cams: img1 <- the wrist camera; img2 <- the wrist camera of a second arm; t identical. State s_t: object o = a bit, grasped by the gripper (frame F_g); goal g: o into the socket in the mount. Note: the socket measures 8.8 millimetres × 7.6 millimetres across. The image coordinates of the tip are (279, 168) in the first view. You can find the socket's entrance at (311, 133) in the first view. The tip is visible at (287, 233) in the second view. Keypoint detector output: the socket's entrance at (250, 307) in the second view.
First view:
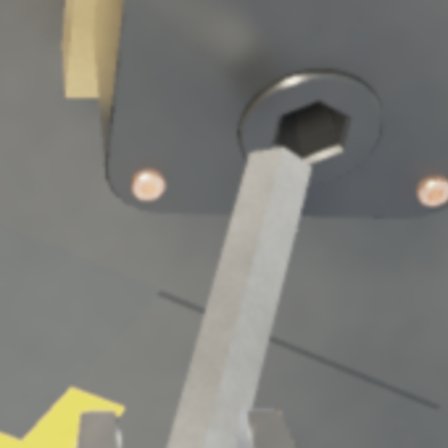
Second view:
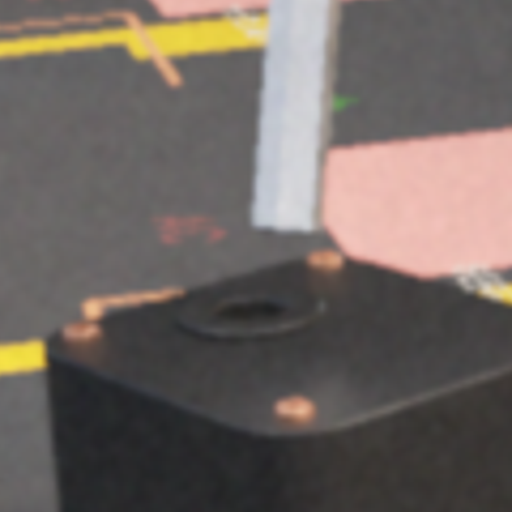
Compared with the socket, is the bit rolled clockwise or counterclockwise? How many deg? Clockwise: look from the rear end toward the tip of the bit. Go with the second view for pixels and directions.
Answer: counterclockwise, 1°
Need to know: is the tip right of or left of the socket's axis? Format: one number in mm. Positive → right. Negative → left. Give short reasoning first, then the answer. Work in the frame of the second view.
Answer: Tip at (287, 233), socket at (250, 307)
Gap along the axis ≈ 7.8 mm
Pushed straight in, it lands at (292, 298)
Its miss has a component of 42.1 px right
Scale that way ≈ 8.76 px/mm
Offset = 42.1 / 8.76 = 4.8 mm
=> 4.8
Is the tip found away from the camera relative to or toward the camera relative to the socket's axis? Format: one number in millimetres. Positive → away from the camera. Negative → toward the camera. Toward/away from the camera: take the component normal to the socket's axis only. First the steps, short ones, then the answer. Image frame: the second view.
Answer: The second view: tip at (287, 233), socket at (250, 307)
The first view: tip at (279, 168), socket at (311, 133)
Let g be the gap along the axis, d the offset away from the second view's camera, and s the offset to the right in the second view
s ≈ 4.8 mm
In the second view it looks 8.1 mm out along the axis: 0.95 g + 0.3 d = 8.1
In the first view it looks -4.4 mm across the axis (right is positive): -0.85 d - 0.53 s = -4.4
Solving: g = 7.8 mm, d = 2.2 mm
=> 2.2
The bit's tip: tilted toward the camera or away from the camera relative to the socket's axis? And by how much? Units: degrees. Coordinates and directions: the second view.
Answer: toward, 18°
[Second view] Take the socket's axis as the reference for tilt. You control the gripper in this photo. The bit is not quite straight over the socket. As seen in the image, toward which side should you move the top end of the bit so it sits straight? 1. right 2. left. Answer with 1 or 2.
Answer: 2
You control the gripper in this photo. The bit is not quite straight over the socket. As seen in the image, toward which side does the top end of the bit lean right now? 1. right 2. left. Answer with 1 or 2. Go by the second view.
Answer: 1
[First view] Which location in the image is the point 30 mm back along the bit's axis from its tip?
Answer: (222, 381)
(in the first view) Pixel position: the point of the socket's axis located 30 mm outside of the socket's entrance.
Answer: (357, 316)
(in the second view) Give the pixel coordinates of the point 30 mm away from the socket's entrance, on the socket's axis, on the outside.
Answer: (231, 50)
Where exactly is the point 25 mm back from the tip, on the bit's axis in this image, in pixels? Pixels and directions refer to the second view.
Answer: (303, 14)
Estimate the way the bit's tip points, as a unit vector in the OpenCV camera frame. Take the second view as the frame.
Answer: [-0.07, 1.00, -0.03]
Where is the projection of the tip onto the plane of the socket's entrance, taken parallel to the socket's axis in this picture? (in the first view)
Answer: (269, 124)
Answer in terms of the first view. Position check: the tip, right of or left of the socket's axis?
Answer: left
